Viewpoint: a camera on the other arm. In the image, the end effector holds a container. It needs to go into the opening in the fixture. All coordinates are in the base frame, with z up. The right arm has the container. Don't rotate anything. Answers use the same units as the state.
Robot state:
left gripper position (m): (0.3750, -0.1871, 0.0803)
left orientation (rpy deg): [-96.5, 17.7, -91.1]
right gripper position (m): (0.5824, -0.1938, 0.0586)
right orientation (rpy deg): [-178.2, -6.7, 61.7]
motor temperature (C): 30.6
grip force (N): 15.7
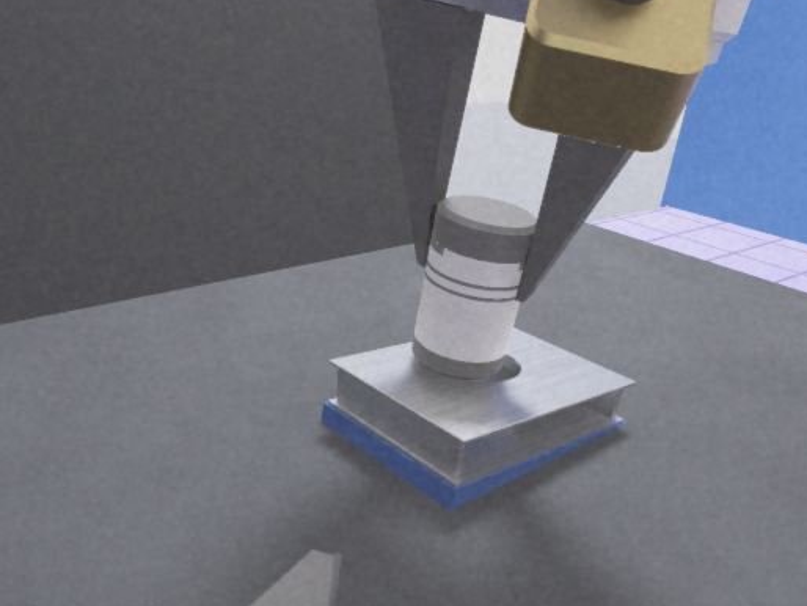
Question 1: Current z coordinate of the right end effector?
0.0586
